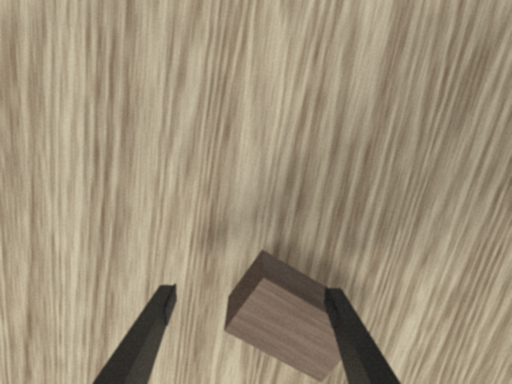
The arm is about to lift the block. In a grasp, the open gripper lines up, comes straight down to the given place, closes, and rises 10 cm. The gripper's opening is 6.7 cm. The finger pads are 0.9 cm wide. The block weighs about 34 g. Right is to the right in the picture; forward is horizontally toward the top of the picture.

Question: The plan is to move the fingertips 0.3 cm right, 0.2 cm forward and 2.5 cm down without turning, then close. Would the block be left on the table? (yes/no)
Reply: yes
